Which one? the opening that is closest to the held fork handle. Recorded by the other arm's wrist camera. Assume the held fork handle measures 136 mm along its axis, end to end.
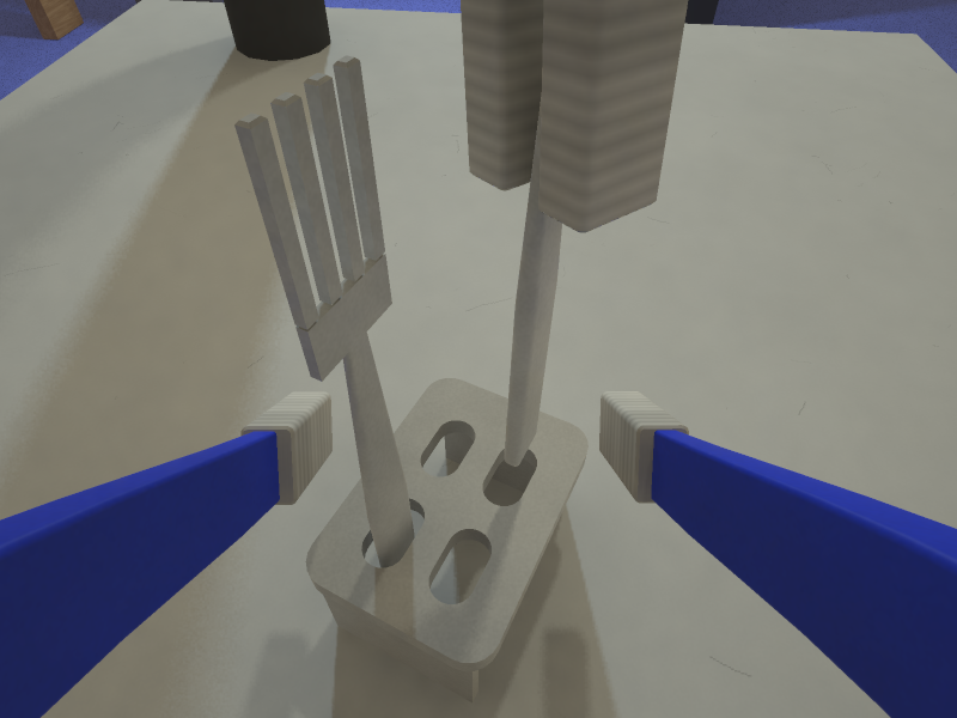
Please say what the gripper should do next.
It's lined up and straight, so guide it straight in.

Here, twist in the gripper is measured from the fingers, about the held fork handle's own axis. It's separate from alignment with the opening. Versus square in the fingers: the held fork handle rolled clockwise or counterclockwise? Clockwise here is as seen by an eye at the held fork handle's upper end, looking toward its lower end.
counterclockwise

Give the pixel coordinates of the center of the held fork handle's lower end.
[519, 453]

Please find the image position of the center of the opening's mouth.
[510, 474]

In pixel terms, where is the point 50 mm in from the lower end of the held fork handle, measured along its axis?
[537, 288]

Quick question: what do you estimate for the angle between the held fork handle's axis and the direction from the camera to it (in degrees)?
33 degrees

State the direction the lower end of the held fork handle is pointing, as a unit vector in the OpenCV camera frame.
[-0.01, 0.67, 0.74]

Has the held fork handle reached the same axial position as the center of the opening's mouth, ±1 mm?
no

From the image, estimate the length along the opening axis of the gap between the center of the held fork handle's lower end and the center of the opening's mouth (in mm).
12.4 mm

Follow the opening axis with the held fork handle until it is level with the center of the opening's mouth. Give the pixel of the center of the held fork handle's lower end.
[516, 482]

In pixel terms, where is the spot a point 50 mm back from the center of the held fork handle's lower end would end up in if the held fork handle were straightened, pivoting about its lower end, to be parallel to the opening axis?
[536, 287]
